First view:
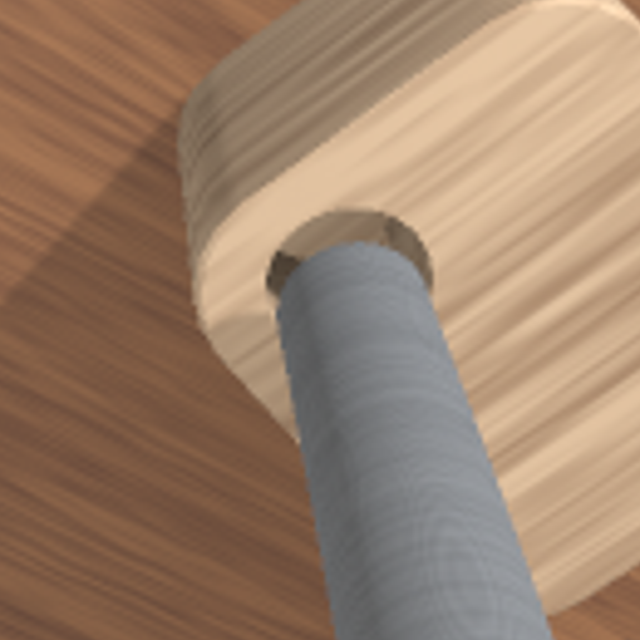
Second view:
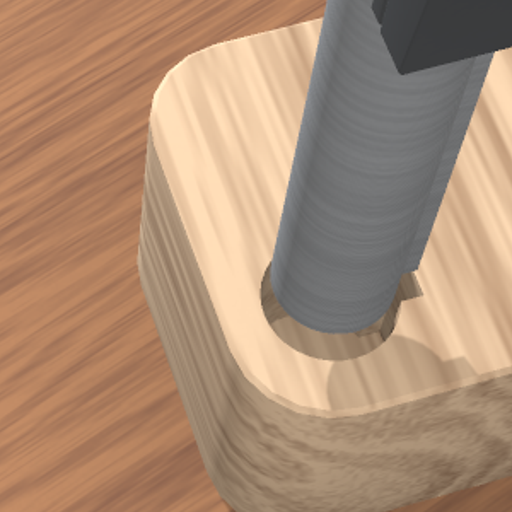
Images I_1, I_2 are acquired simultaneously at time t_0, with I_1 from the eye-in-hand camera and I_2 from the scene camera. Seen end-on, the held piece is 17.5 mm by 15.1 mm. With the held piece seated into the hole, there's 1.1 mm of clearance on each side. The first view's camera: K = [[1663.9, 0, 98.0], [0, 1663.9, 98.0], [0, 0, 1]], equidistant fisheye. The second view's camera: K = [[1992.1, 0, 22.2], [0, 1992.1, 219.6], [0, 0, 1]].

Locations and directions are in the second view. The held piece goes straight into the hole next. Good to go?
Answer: Yes. It's lined up and straight, so push it straight in.
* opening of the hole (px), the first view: (349, 285)
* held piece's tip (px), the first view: (352, 311)
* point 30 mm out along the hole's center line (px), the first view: (395, 446)
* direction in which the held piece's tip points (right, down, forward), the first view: [0.00, -0.36, 0.93]
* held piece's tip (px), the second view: (333, 277)
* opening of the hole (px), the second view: (330, 296)
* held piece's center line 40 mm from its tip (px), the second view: (382, 100)
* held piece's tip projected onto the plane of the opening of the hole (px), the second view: (327, 299)
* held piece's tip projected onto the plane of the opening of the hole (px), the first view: (344, 282)
